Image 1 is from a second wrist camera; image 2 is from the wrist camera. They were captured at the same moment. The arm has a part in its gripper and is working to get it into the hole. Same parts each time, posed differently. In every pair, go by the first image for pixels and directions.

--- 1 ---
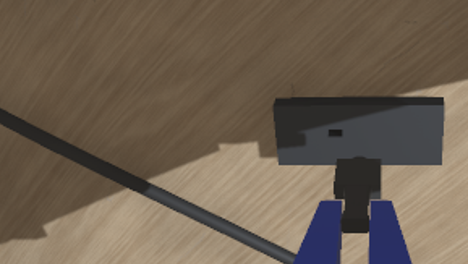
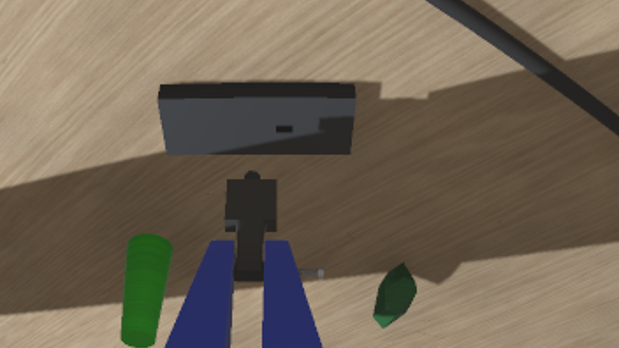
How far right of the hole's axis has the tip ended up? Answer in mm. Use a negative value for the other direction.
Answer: 9
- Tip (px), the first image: (359, 157)
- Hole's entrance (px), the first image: (335, 133)

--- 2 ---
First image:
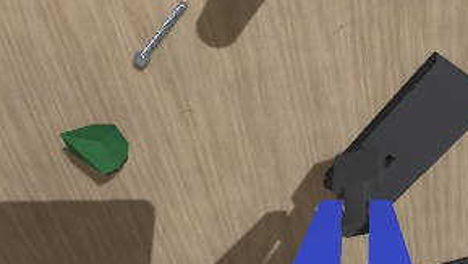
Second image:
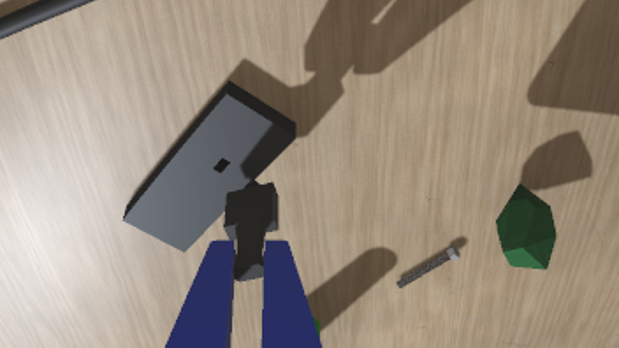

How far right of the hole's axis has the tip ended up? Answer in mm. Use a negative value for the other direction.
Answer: -9
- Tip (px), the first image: (359, 146)
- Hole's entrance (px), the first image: (387, 161)
